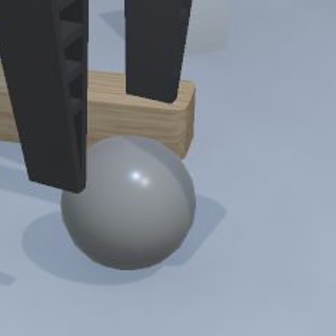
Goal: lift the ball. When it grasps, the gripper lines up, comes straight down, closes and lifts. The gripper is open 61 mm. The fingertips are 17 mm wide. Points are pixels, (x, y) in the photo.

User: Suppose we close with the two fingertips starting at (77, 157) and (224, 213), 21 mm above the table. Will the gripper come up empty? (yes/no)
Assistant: no
